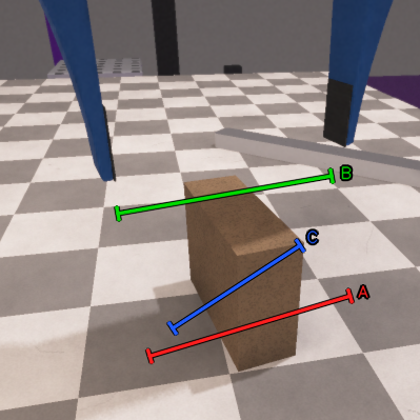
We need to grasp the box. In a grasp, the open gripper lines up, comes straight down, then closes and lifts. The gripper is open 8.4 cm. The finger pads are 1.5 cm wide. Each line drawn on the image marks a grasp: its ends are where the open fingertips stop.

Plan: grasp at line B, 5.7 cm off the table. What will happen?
The fingers miss it, and close on air.
